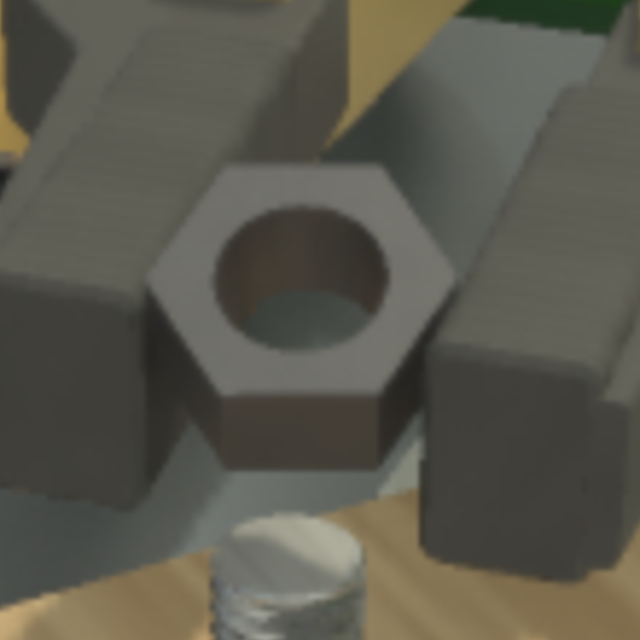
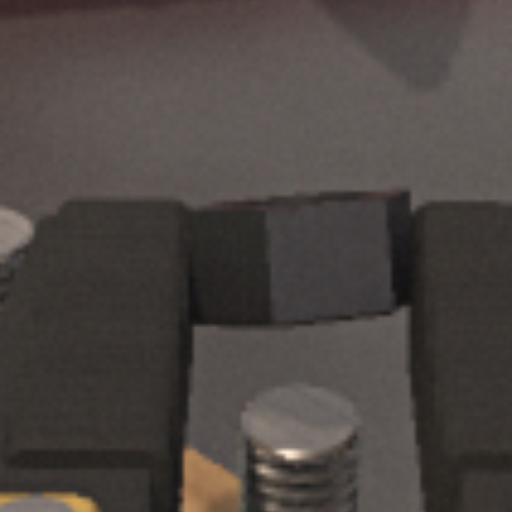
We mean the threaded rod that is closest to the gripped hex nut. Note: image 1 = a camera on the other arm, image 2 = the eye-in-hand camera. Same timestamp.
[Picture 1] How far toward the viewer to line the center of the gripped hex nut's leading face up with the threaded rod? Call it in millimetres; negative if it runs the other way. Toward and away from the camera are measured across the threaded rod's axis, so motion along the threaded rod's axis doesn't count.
2.9
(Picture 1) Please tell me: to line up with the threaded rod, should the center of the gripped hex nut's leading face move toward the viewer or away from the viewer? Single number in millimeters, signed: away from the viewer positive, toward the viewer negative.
-2.9
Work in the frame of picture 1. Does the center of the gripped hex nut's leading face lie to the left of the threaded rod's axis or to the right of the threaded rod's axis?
right
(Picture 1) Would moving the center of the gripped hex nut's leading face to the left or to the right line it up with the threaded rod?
left
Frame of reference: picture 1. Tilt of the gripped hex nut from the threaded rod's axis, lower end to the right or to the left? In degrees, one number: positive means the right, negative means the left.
2
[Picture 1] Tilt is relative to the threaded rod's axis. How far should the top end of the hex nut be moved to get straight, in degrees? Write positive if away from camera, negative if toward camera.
+25°
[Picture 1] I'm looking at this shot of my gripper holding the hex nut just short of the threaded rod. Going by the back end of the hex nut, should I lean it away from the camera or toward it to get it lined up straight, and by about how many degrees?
Away from the camera, 25°
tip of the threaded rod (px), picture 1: (288, 555)
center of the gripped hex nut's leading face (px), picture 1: (304, 360)
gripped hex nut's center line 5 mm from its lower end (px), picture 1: (301, 300)
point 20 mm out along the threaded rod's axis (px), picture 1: (292, 190)
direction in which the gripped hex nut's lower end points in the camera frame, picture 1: [0.04, 0.37, 0.93]
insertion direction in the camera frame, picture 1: [0.00, 0.73, 0.68]
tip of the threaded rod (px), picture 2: (300, 417)
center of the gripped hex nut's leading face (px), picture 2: (305, 312)
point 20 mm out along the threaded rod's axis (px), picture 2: (305, 133)
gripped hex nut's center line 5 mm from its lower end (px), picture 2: (299, 230)
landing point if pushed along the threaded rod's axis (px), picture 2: (303, 445)
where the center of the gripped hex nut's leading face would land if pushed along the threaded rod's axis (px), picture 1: (302, 523)
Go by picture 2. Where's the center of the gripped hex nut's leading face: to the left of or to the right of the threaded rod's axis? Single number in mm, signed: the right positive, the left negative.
0.2
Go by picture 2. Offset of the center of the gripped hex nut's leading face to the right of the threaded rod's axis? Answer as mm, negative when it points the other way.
0.2
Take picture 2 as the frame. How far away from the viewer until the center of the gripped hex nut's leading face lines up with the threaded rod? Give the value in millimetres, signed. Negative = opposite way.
3.0
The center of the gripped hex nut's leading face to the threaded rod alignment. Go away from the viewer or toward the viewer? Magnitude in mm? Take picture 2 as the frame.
away, 3.0 mm
